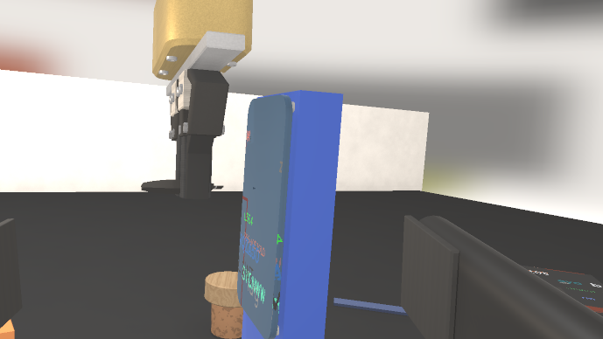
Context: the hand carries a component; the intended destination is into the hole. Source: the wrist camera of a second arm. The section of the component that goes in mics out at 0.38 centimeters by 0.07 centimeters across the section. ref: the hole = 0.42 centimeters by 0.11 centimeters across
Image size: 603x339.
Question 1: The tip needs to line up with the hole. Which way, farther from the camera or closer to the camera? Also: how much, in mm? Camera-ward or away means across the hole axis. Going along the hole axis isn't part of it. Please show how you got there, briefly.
Tip at (222, 187), hole at (254, 188)
Gap along the axis ≈ 17.9 mm
Pushed straight in, it lands at (255, 188)
Its miss has a component of 1.5 px closer to the camera
Scale that way ≈ 0.56 px/mm
Offset = 1.5 / 0.56 = 2.7 mm
Answer: Farther, 2.7 mm

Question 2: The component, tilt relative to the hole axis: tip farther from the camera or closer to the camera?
Farther
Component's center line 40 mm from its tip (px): (144, 186)
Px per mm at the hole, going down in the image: 1.9
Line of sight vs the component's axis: 70°
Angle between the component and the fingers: 90°
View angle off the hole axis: 73°
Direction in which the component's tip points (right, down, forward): [0.92, 0.03, 0.39]
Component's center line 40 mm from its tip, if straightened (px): (142, 185)
